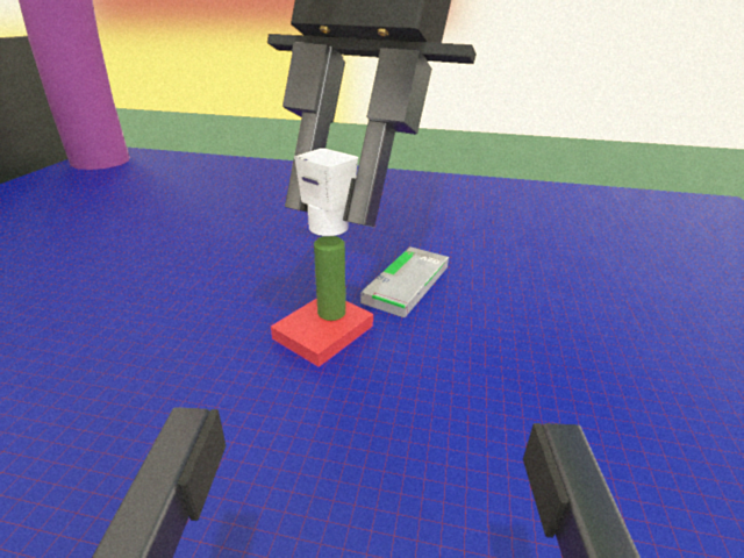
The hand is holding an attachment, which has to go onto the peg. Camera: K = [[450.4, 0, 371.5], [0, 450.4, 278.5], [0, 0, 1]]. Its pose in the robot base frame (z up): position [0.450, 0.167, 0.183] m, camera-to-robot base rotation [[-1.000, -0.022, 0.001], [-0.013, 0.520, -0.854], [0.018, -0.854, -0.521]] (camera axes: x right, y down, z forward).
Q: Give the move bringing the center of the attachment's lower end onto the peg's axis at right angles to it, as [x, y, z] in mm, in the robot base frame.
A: [0.0, 0.0, 0.0]
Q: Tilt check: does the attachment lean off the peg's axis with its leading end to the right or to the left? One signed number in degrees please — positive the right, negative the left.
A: 0.0
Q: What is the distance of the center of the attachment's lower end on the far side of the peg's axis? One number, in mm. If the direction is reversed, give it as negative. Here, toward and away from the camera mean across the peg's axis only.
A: 0.0
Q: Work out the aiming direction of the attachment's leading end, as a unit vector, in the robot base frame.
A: [0.00, 0.00, -1.00]
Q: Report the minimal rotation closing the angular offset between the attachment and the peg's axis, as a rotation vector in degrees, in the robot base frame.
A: [0, 0, 0]
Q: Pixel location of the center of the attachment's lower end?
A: (328, 227)
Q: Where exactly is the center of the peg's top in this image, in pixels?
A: (329, 240)
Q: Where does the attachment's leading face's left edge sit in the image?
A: (309, 227)
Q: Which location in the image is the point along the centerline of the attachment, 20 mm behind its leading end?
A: (327, 194)
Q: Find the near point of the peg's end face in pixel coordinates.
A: (329, 246)
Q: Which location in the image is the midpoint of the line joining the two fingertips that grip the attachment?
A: (328, 217)
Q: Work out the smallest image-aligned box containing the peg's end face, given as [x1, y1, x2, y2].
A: [317, 235, 341, 246]
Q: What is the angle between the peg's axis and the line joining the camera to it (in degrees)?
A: 63.5
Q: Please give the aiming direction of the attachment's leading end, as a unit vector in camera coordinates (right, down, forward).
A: [-0.02, 0.85, 0.52]
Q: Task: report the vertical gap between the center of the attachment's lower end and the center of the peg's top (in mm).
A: 8.5
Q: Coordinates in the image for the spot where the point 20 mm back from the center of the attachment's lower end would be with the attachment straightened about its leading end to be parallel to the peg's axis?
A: (327, 194)
